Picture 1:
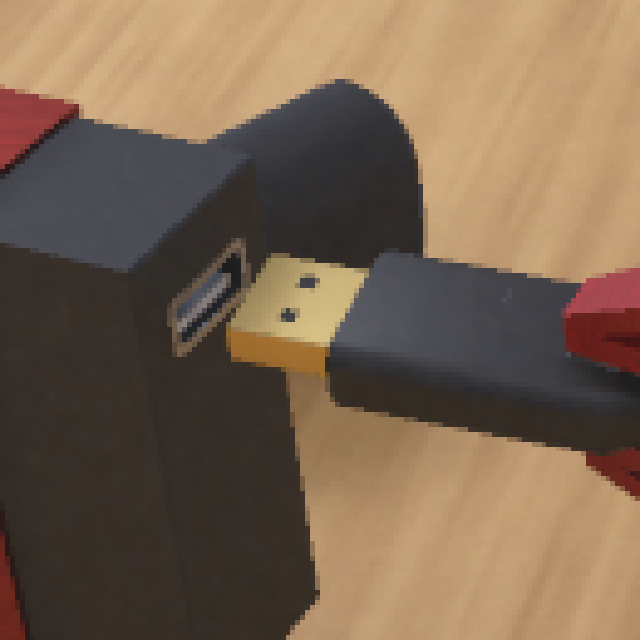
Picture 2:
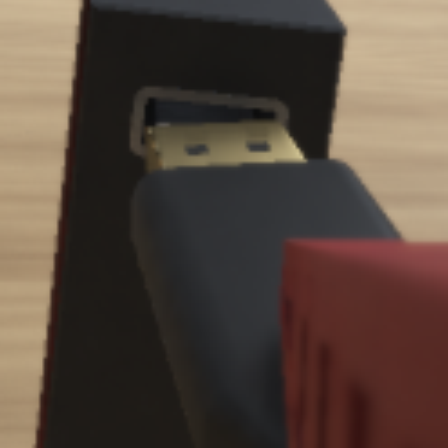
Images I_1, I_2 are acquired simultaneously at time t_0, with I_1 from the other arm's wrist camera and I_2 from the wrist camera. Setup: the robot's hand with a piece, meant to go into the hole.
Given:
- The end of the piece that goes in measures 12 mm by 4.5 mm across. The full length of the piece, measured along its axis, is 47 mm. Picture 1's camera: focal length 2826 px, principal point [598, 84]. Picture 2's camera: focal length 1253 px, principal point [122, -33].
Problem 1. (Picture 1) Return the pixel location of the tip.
[250, 305]
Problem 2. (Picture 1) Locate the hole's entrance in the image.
[209, 297]
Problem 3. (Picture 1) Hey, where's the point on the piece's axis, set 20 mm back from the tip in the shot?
[431, 339]
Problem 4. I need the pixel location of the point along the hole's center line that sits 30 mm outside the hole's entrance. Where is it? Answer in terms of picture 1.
[461, 356]
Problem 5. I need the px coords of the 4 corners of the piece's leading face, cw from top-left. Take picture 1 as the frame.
[270, 252], [275, 285], [229, 360], [224, 327]
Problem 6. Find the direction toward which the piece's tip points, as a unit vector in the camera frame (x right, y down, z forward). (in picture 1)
[-0.95, -0.15, 0.27]
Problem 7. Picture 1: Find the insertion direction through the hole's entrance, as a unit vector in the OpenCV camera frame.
[-0.90, -0.17, 0.41]
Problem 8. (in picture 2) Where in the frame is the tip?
[213, 145]
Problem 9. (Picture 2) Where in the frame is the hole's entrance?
[208, 128]
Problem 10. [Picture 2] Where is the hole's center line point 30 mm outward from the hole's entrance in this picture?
[238, 269]
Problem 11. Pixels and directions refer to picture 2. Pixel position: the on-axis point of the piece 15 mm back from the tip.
[253, 224]
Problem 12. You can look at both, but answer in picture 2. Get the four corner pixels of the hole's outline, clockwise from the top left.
[146, 97], [277, 110], [271, 158], [140, 145]
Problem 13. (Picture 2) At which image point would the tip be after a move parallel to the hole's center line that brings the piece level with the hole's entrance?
[209, 127]
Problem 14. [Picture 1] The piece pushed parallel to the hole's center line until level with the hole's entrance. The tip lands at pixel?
[210, 296]
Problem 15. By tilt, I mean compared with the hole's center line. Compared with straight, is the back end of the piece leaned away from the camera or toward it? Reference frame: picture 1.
Away from the camera
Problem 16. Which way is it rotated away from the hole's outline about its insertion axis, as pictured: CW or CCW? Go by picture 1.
CCW
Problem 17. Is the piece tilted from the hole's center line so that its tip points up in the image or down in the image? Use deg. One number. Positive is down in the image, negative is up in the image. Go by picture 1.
3
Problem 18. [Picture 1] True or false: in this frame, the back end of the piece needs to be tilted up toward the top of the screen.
False
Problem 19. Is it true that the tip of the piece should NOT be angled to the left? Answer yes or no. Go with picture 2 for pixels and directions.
yes
